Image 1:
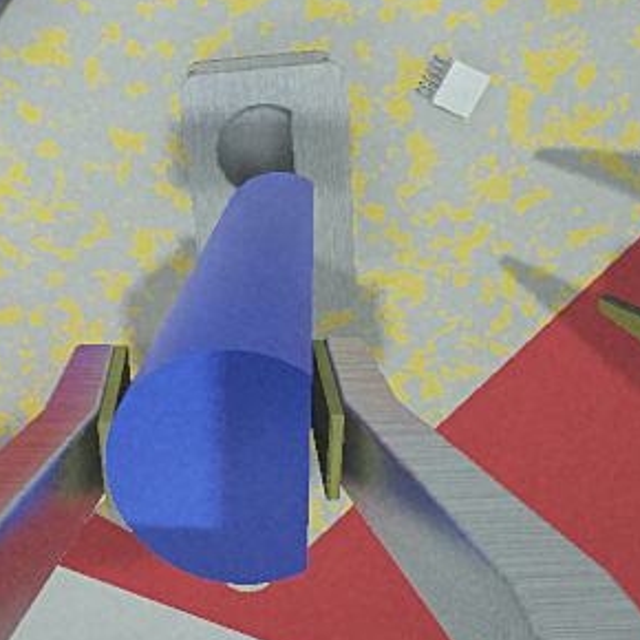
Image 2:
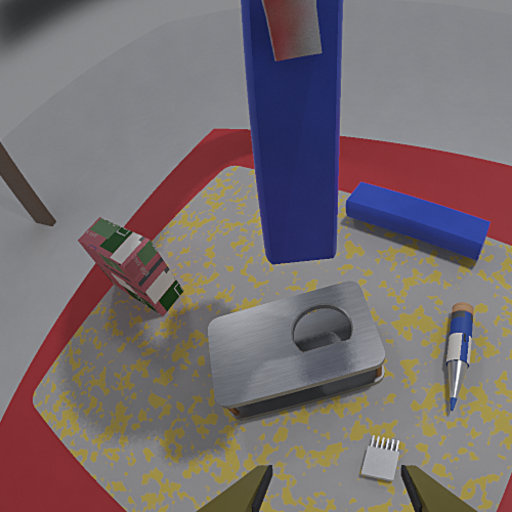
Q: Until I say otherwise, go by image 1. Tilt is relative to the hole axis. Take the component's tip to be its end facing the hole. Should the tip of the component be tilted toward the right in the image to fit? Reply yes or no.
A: no
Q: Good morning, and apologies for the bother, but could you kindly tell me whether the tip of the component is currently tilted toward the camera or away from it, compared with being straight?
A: Away
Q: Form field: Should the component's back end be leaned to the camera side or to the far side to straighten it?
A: The back end should be leaned 10° to the far side.
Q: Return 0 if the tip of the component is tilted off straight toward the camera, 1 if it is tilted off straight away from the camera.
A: 1
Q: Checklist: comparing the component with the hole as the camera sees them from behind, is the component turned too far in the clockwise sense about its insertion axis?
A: Yes
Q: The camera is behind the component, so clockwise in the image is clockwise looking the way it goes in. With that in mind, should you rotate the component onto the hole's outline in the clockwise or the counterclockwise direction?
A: Rotate it in the counterclockwise direction.
